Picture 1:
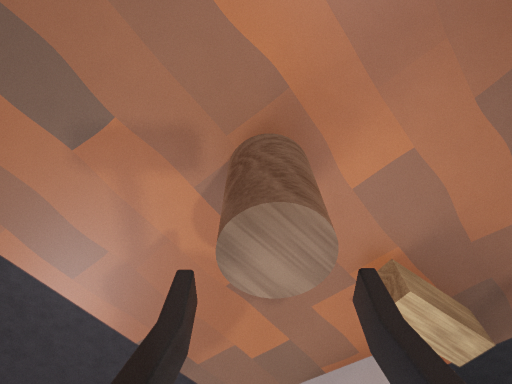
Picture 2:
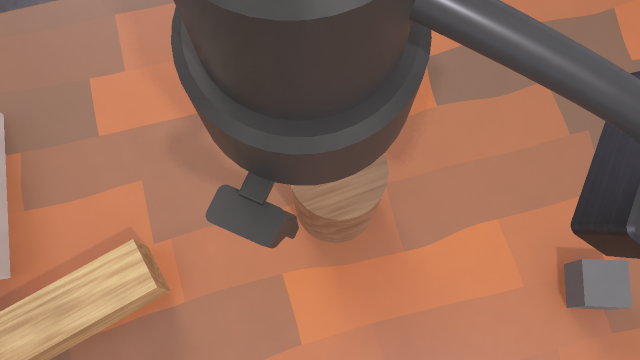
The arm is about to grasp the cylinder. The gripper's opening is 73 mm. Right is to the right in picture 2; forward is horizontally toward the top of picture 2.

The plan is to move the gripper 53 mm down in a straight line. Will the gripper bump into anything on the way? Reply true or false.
false
